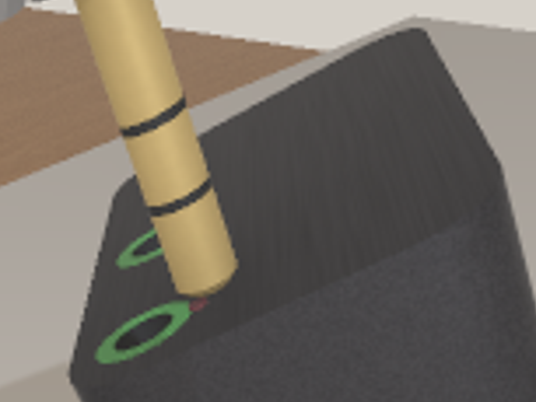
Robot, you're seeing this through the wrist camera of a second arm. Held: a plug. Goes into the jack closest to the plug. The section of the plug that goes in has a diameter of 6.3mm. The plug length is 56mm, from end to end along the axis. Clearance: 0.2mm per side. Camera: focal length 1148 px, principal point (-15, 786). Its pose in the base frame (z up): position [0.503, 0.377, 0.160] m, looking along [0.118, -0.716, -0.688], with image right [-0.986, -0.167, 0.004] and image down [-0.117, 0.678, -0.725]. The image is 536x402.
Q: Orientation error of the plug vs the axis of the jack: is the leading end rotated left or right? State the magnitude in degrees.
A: 4° left

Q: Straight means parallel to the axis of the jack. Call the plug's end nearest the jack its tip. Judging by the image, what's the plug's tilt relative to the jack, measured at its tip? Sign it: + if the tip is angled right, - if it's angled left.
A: -4°

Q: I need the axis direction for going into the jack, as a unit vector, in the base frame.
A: [-0.50, 0.00, -0.87]

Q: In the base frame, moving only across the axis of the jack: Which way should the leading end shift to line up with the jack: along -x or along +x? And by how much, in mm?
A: 6.8 mm +x

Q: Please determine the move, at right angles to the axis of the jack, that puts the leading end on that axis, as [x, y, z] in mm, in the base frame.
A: [6.8, 1.2, -3.9]

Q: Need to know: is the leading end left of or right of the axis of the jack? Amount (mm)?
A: 7.9 mm right

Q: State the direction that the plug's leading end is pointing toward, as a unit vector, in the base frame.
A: [-0.44, -0.03, -0.90]
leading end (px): (209, 285)
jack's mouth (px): (143, 332)
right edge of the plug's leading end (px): (230, 275)
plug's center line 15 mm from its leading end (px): (159, 136)
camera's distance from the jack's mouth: 13.1 cm
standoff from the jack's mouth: 1.0 mm
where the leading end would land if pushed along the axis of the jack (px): (213, 295)
